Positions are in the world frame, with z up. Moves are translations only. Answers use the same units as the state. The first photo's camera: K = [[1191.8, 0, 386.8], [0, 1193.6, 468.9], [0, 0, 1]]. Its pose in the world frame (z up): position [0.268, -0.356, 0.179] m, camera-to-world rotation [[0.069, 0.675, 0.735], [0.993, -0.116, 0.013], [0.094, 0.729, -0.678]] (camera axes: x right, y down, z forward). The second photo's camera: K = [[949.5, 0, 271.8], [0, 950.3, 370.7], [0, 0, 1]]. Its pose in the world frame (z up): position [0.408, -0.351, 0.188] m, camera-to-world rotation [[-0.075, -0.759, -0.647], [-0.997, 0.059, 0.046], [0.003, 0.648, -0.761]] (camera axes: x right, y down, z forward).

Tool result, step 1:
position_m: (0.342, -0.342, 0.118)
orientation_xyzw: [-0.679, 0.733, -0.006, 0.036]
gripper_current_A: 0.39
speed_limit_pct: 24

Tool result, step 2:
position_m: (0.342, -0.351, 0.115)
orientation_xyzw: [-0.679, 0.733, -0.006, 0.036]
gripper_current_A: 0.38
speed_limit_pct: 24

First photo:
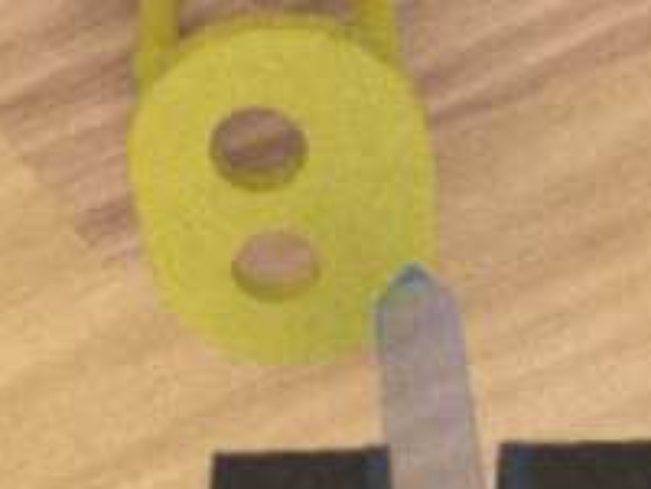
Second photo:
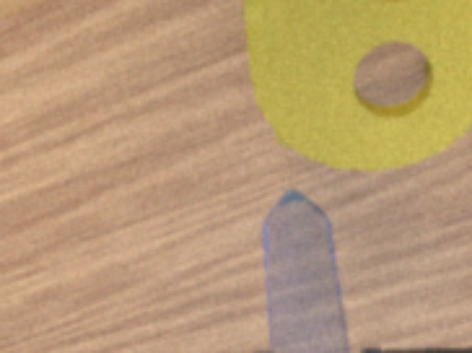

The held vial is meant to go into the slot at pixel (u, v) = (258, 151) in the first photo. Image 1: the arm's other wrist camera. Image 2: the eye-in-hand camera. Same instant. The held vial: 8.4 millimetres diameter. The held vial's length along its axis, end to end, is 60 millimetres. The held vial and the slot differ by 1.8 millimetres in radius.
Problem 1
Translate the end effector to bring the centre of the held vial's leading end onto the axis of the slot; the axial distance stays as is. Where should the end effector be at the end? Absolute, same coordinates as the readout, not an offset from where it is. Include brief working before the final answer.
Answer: Now at (0.342, -0.351, 0.115)
Move by (0.002, -0.016, 0.000)
x: 0.342 + 0.002 = 0.344
y: -0.351 - 0.016 = -0.367
z: 0.115 + 0.000 = 0.115
Answer: (0.344, -0.367, 0.115)
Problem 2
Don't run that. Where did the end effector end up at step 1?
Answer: (0.342, -0.342, 0.118)
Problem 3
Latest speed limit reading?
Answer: 24%
